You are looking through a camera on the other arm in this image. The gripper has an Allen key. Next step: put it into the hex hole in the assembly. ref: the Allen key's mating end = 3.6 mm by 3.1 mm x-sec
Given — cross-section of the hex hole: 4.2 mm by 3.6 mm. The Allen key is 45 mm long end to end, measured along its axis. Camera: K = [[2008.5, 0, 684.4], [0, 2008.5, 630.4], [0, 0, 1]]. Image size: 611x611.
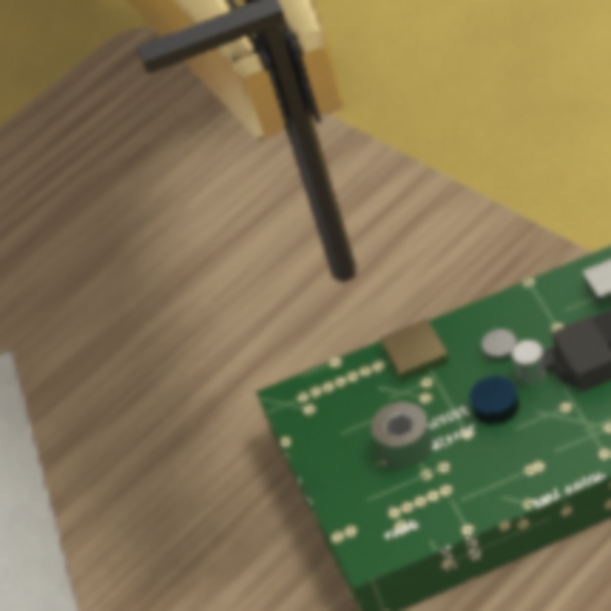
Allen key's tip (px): (345, 274)
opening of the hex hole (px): (399, 423)
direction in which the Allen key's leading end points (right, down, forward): [0.07, 0.55, 0.83]
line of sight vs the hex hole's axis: 41 degrees
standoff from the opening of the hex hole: 33 mm
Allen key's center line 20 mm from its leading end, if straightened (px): (310, 162)
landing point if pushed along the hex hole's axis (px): (392, 431)
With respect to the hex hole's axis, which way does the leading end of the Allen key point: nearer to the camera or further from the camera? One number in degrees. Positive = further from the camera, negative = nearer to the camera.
0
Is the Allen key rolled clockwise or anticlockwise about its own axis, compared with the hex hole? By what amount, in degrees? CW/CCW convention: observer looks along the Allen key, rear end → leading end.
Can't tell exactly from this view: somewhere between 12 degrees clockwise and 24 degrees anticlockwise. I'd look again from closer, or from another side.
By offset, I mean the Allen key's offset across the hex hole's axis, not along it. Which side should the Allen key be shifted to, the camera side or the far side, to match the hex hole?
The far side, 1 mm.
